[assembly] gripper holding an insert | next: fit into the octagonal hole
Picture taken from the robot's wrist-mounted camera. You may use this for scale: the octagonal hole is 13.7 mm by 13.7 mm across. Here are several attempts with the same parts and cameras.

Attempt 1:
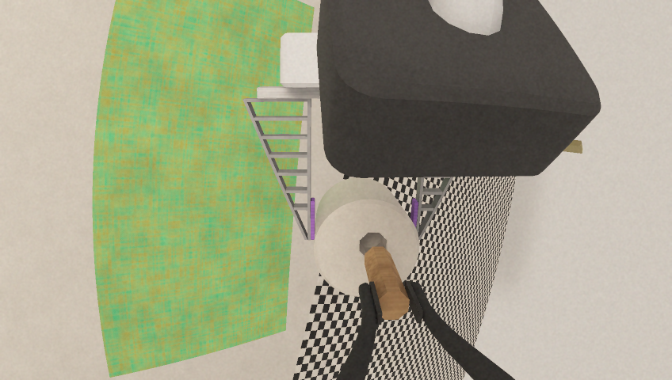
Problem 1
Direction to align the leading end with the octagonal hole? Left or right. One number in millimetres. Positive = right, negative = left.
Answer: 0.0
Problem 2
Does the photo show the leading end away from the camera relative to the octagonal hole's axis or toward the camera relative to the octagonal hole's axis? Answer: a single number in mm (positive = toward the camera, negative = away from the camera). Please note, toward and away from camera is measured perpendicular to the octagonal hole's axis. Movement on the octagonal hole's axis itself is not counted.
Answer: 0.0
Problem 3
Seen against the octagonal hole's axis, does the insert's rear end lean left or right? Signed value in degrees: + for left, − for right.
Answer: 0
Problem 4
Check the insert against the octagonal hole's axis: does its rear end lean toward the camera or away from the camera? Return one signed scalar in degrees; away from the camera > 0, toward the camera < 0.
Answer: 0
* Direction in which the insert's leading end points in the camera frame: [-0.03, -0.24, 0.97]

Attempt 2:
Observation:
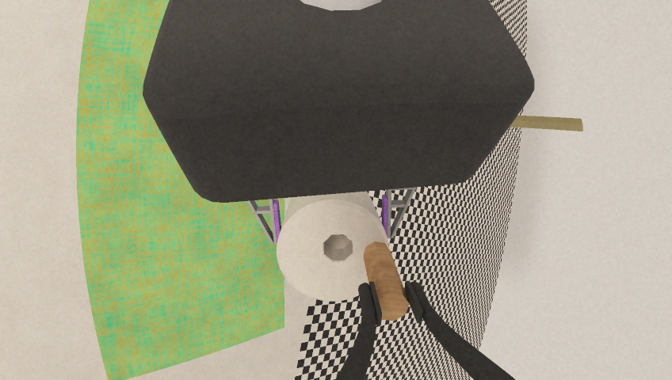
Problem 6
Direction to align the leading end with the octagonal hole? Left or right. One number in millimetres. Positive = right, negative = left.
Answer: -17.2
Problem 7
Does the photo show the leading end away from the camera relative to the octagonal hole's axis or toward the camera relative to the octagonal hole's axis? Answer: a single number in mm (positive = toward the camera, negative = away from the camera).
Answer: -3.6
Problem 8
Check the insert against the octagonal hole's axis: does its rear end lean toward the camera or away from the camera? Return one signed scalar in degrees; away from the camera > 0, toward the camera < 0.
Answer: +3
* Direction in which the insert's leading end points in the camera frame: [-0.04, -0.31, 0.95]
